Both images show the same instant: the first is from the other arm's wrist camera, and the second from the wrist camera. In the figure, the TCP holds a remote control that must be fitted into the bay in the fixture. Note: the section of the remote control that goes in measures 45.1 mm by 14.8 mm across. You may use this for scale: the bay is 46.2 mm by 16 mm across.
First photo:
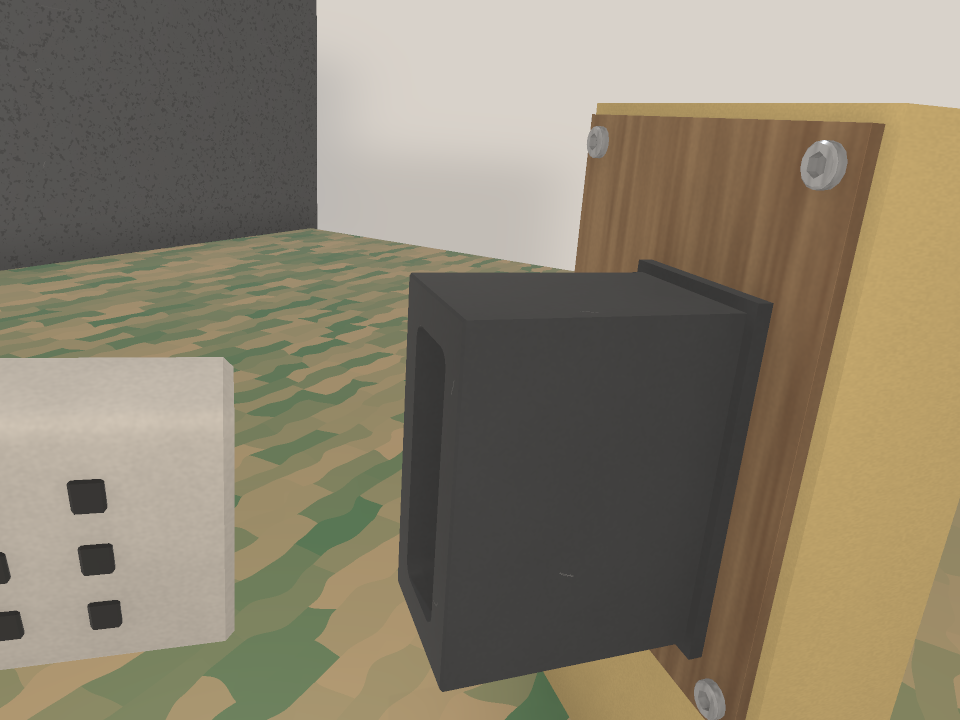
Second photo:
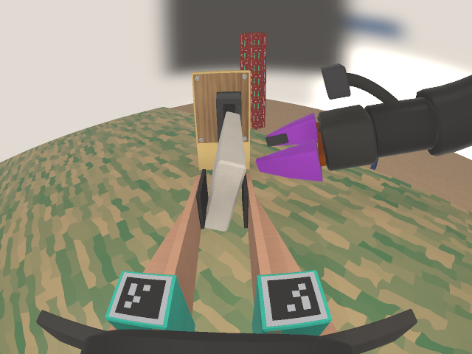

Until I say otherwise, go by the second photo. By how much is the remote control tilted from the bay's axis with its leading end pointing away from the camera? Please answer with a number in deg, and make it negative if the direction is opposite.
2

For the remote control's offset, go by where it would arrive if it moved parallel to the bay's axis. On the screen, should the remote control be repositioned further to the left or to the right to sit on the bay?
It should be repositioned further to the right.

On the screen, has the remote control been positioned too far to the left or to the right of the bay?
It has been positioned too far to the left.

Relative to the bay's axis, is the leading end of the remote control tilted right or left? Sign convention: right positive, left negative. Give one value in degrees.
1

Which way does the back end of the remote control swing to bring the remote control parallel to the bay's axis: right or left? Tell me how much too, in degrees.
1° right

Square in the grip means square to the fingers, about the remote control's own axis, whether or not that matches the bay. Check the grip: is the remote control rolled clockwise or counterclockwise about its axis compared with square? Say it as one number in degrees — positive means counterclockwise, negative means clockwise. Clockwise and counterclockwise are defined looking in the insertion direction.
-15

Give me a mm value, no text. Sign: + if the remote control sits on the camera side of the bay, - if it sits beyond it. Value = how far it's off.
-2.5

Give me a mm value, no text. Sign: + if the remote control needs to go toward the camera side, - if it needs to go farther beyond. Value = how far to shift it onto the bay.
2.5

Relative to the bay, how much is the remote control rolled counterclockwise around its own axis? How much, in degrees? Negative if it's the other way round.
-15
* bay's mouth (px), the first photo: [423, 476]
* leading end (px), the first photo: [234, 506]
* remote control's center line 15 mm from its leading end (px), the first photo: [120, 514]
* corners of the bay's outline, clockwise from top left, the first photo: [417, 321], [446, 352], [430, 630], [406, 571]
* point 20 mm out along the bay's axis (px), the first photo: [293, 489]
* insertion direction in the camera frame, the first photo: [0.94, -0.04, 0.33]
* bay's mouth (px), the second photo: [229, 123]
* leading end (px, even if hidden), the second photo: [228, 132]
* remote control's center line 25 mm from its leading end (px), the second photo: [227, 140]
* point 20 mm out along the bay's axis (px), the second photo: [229, 128]
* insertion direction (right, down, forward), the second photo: [-0.02, -0.49, 0.87]
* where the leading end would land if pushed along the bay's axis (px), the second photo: [228, 125]
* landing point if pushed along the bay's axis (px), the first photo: [421, 487]

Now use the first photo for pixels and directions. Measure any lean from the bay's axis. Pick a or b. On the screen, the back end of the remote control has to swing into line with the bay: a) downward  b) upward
a

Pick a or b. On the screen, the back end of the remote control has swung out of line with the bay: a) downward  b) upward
b
